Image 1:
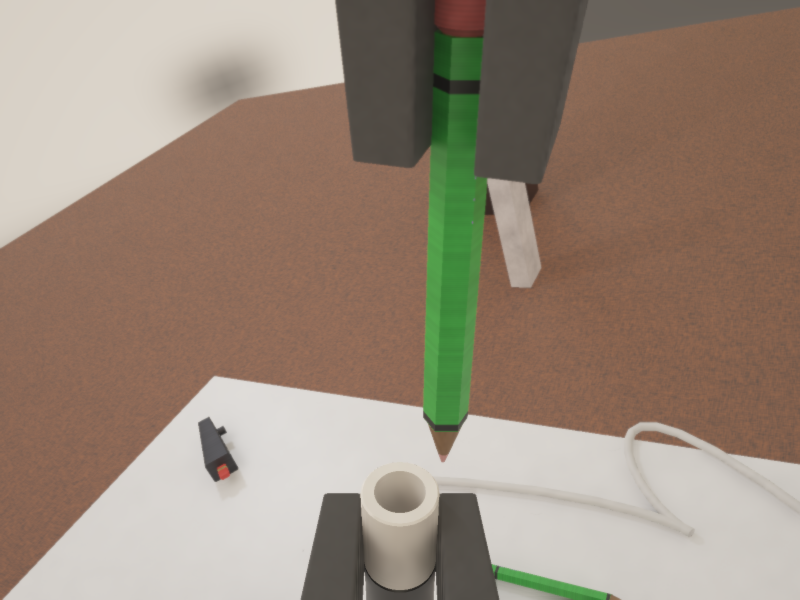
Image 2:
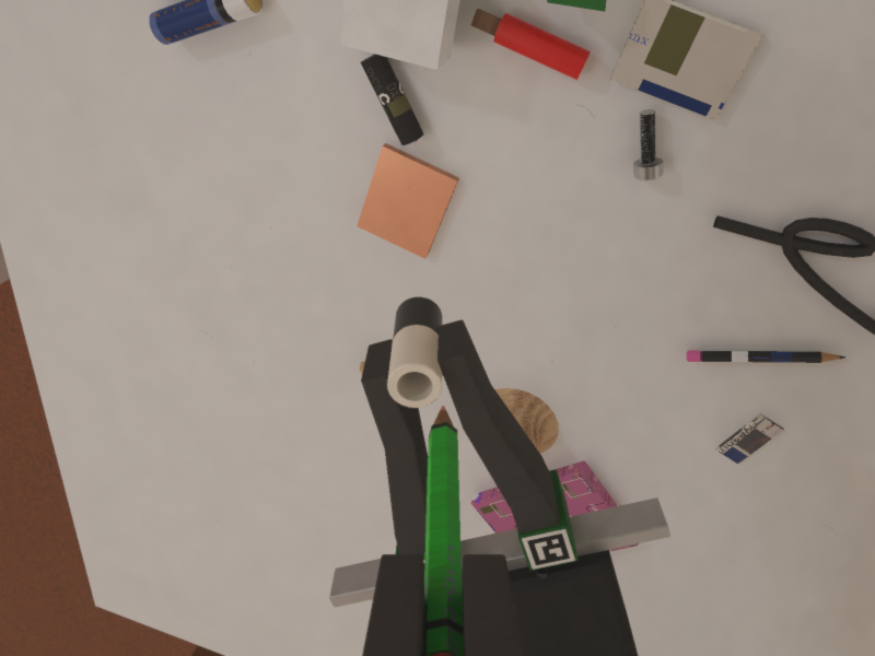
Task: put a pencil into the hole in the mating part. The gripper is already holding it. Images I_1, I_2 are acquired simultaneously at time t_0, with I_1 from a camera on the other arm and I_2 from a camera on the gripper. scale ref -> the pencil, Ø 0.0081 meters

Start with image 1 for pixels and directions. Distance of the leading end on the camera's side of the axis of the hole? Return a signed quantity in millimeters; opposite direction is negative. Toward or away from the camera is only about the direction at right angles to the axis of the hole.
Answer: 1.3
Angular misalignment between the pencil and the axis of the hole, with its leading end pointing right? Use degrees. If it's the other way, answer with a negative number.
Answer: 0
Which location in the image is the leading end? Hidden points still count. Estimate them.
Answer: (442, 460)
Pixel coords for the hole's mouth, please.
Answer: (399, 491)
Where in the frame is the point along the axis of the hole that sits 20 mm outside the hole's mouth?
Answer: (399, 421)
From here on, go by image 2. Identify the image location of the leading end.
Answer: (443, 406)
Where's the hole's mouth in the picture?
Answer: (414, 386)
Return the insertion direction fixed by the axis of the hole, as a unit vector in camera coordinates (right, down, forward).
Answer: [0.01, -0.51, 0.86]
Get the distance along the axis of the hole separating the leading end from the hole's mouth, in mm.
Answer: 11.0 mm
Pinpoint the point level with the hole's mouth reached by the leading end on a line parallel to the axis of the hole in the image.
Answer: (443, 384)
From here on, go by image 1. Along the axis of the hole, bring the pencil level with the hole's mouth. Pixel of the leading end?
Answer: (440, 498)
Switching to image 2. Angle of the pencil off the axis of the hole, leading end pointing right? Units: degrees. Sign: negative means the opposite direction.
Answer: 0
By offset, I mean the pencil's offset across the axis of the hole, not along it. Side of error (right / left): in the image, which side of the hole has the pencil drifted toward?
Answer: Right
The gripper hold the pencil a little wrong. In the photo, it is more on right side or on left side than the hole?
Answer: Right side
